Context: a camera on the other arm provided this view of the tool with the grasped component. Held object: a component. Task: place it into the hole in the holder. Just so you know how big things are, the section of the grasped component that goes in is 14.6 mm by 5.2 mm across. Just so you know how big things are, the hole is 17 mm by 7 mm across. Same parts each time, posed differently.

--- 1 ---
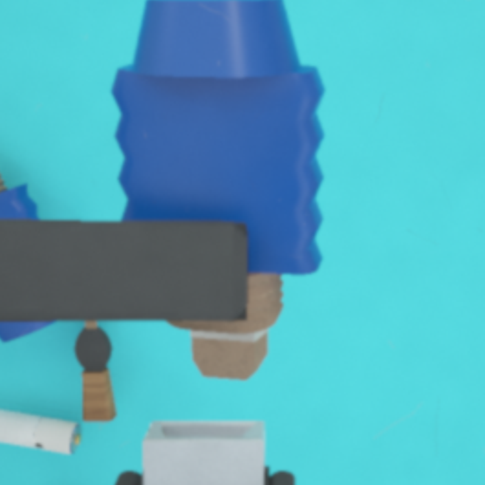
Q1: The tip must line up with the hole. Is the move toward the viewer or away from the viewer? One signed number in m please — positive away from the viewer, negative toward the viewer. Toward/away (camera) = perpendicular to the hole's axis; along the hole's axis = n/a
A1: -0.0042

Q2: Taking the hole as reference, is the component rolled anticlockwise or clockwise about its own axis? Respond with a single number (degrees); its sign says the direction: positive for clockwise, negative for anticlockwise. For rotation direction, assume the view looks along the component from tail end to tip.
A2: 11

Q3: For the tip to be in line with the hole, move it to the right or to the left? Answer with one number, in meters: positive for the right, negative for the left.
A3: -0.0040

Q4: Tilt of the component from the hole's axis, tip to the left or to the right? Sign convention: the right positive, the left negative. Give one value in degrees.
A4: 1

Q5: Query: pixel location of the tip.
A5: (227, 374)

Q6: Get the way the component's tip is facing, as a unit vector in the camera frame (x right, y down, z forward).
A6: [0.00, 0.93, 0.37]

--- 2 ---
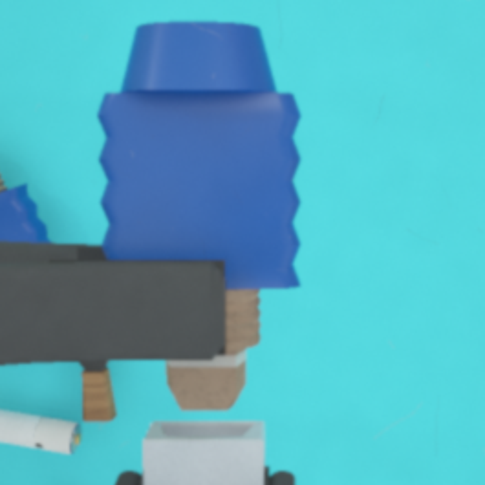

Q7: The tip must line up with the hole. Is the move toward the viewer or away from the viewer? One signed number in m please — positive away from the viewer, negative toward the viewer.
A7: 0.0000

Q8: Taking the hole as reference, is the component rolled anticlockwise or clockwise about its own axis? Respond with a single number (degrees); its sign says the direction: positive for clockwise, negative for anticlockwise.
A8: 0

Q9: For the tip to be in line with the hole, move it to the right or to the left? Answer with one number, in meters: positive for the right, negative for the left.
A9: 0.0000

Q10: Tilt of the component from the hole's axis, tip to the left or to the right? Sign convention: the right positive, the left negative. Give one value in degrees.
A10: 0

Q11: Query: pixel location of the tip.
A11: (205, 407)

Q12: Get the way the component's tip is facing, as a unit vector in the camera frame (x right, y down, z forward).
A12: [0.00, 0.99, 0.16]

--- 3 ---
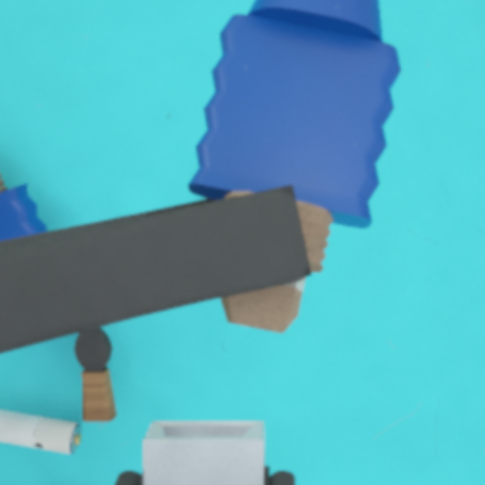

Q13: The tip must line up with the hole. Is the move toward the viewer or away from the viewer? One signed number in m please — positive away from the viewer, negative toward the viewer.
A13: -0.0027

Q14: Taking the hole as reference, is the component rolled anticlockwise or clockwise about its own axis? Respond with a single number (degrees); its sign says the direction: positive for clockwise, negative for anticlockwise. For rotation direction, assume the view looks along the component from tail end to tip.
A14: 0

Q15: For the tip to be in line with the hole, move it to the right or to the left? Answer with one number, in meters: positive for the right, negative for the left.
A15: -0.0091

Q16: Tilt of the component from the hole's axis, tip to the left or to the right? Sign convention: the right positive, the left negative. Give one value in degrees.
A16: -12

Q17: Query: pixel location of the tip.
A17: (255, 327)

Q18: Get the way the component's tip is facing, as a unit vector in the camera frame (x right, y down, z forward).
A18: [-0.19, 0.98, -0.09]

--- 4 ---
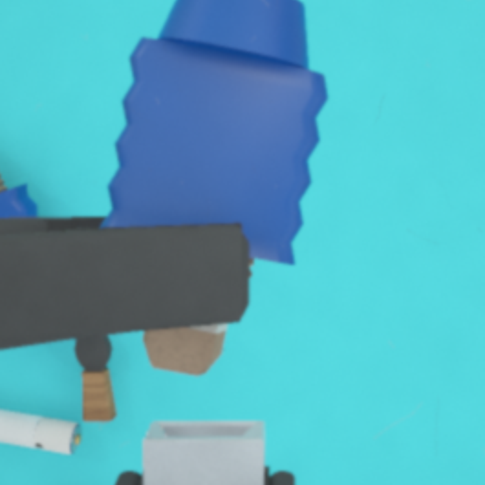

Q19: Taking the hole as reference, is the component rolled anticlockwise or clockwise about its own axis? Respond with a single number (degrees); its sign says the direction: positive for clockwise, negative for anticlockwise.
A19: -1

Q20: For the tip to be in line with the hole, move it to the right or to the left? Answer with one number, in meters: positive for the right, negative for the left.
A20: 0.0049

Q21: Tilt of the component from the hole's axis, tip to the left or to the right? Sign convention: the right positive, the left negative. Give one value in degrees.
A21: -11

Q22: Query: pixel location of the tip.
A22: (176, 370)

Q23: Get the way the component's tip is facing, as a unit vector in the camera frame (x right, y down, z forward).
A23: [-0.19, 0.97, 0.11]

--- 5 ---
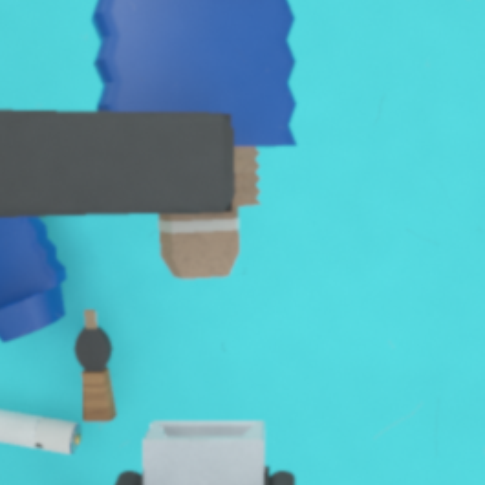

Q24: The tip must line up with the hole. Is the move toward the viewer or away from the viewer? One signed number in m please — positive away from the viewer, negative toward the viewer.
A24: -0.0030

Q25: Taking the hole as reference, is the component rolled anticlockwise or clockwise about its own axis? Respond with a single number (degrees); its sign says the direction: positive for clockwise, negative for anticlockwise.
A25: -16

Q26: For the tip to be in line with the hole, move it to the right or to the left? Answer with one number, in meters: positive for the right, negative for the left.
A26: -0.0001

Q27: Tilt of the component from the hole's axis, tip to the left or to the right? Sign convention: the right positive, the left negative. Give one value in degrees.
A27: 1

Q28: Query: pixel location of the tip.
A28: (204, 276)

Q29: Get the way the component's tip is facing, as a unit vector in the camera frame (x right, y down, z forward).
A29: [0.02, 0.99, 0.16]
